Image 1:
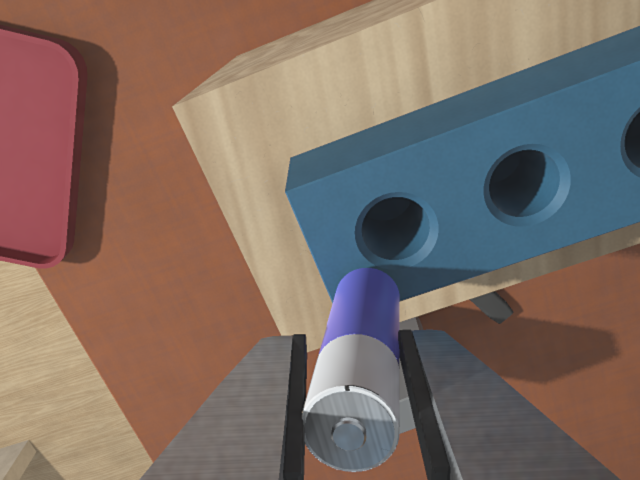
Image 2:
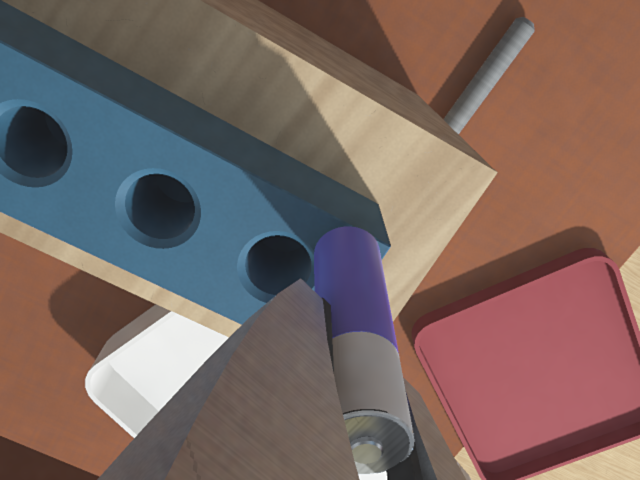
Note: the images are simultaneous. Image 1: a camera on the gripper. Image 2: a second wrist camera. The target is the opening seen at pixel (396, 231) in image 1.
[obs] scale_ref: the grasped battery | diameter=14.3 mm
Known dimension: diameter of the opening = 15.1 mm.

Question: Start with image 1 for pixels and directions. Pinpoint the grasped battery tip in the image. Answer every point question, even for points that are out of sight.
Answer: (367, 297)
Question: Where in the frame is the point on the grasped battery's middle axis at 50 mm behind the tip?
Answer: (349, 431)
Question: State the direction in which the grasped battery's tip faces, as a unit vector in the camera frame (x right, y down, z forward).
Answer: [0.13, -0.29, 0.95]
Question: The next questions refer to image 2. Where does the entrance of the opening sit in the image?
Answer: (278, 268)
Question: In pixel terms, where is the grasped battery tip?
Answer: (346, 253)
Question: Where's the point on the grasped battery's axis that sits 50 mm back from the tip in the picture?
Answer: (365, 446)
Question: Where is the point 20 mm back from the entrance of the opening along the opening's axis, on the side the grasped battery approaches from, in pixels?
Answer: (271, 313)
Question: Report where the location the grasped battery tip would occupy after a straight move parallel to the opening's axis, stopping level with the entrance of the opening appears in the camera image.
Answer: (346, 249)
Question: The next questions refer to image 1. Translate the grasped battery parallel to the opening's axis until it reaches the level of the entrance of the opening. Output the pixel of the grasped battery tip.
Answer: (366, 292)
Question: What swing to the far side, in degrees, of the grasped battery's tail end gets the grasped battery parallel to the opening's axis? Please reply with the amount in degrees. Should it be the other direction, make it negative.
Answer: 8
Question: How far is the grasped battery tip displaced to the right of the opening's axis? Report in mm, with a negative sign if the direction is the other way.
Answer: -9.6
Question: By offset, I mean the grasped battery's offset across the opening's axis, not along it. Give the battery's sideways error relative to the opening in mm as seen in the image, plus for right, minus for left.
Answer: -9.6 mm
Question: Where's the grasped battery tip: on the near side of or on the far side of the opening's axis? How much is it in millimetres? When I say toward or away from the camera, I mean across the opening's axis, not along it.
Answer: Far side, 12.8 mm
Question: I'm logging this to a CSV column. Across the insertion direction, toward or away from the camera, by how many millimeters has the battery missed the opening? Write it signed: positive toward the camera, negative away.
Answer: -12.8
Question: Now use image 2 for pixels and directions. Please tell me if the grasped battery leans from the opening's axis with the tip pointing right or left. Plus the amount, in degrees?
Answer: Left, 1°
